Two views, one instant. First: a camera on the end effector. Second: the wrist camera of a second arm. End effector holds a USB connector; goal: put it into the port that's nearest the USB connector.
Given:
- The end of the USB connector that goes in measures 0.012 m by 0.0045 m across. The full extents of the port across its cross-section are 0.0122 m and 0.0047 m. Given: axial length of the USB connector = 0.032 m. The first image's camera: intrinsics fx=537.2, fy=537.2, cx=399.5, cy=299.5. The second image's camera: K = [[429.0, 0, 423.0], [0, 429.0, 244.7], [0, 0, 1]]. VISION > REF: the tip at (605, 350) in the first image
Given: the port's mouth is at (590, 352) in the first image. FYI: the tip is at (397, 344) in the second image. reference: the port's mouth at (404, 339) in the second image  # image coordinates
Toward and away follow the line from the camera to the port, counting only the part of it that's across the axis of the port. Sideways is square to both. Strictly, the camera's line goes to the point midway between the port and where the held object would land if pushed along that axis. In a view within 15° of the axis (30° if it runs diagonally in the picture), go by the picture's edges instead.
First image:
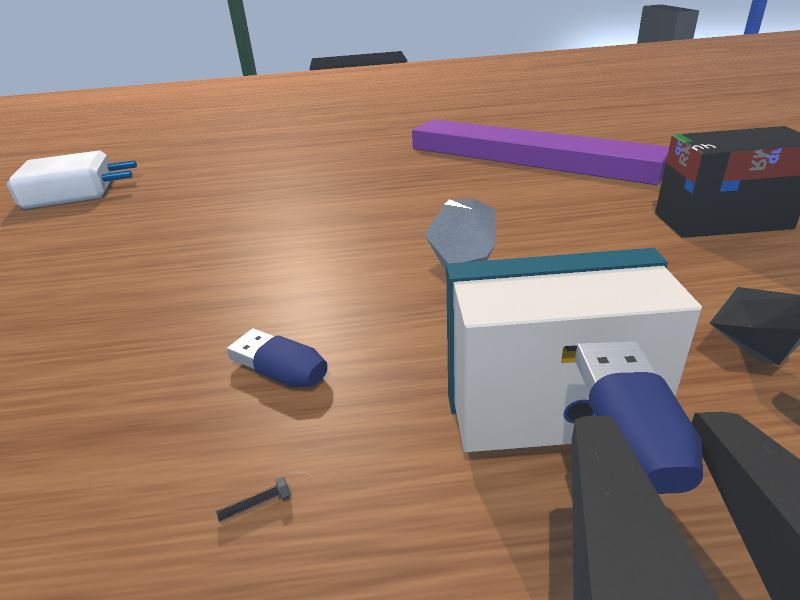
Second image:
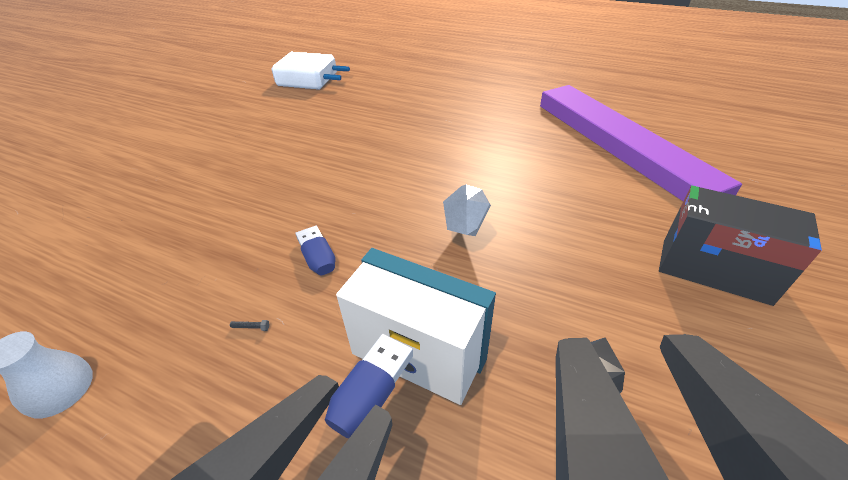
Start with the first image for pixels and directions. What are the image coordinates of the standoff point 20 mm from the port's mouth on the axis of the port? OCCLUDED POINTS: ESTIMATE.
(627, 420)
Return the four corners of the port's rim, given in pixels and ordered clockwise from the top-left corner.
(563, 346), (620, 341), (616, 359), (560, 363)
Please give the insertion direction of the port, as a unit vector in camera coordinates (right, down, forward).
[-0.05, -0.55, 0.84]
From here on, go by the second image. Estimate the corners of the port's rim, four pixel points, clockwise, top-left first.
(388, 329), (419, 342), (420, 350), (389, 336)
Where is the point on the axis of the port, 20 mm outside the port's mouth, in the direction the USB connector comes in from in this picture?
(373, 387)
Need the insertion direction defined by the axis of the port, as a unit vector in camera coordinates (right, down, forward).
[0.46, -0.63, 0.63]
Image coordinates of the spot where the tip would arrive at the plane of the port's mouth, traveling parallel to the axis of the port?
(405, 332)
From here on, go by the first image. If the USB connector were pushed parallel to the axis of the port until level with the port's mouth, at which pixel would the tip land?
(596, 335)
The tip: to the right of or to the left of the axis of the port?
Right
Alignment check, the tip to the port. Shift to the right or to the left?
Left
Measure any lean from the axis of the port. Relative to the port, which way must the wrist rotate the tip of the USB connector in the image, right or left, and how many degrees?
Left, 2 degrees
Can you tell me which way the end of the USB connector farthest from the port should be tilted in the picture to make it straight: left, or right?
Right
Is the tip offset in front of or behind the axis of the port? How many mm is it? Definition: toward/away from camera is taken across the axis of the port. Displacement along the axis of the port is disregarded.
3.6 mm in front
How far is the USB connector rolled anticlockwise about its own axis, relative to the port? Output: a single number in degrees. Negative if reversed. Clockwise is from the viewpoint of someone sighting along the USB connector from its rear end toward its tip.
-1
